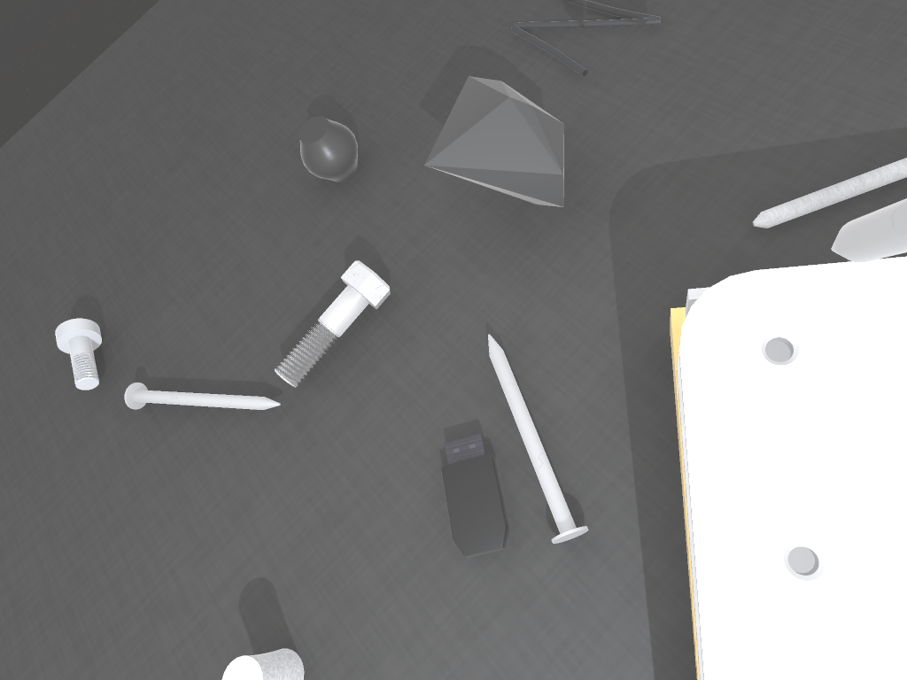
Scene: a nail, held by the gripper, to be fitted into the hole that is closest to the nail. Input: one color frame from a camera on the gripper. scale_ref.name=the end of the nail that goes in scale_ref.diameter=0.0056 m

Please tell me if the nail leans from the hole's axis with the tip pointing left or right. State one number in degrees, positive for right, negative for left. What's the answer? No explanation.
-5
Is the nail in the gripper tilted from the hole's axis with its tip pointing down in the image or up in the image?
up
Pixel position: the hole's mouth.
(780, 348)
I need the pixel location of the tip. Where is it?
(834, 248)
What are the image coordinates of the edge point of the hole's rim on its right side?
(794, 348)
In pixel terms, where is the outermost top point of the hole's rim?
(778, 336)
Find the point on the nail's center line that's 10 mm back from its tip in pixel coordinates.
(866, 238)
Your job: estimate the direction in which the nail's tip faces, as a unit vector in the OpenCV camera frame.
[0.22, -0.03, 0.98]
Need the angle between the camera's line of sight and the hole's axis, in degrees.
15
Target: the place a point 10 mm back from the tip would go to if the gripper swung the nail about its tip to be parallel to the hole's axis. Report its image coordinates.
(855, 220)
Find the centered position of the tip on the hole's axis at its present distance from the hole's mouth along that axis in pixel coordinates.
(870, 246)
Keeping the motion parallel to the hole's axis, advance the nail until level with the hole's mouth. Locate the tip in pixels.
(760, 349)
